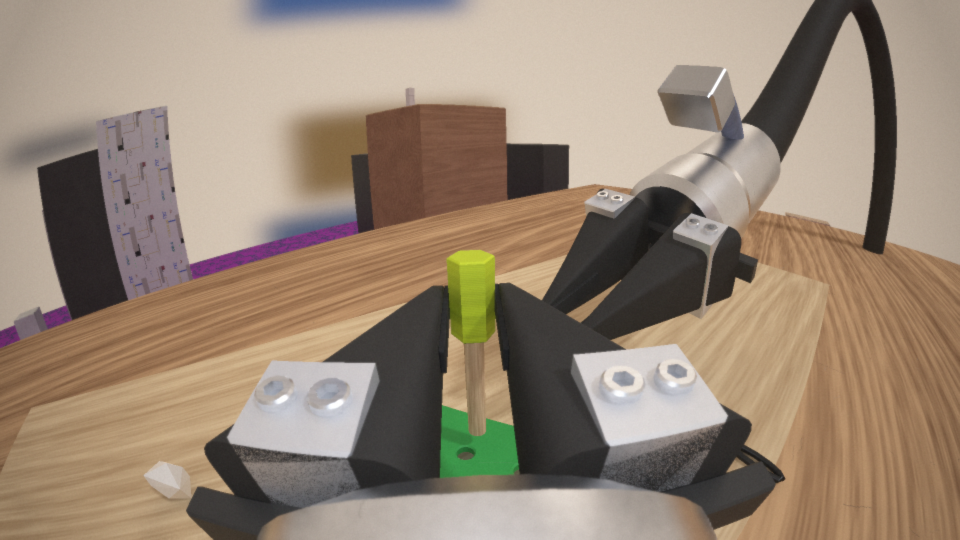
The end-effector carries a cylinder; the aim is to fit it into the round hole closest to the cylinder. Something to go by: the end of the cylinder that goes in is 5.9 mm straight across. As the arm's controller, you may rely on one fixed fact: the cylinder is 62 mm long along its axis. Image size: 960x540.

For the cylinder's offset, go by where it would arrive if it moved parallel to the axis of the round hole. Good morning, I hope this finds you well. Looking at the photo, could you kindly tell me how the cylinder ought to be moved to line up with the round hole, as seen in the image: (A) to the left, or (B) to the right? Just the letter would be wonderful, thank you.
A

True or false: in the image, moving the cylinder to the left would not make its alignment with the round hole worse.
True

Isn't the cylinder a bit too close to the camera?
No
